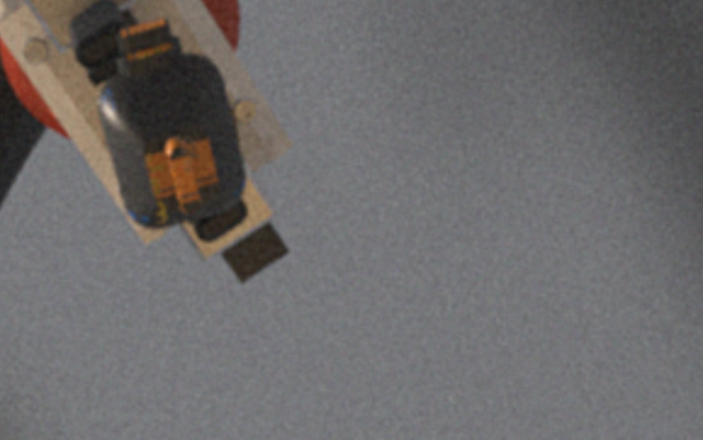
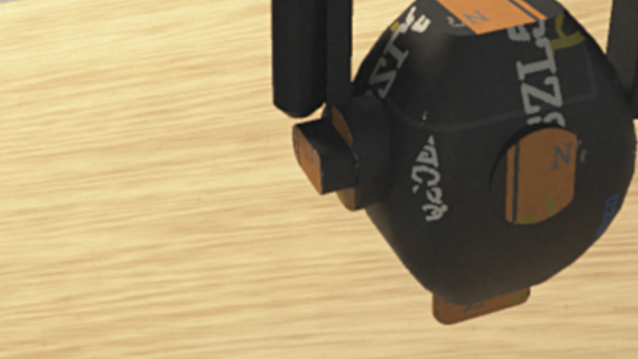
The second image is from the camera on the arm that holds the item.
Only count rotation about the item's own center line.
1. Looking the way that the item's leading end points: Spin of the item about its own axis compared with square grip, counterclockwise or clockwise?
Counterclockwise
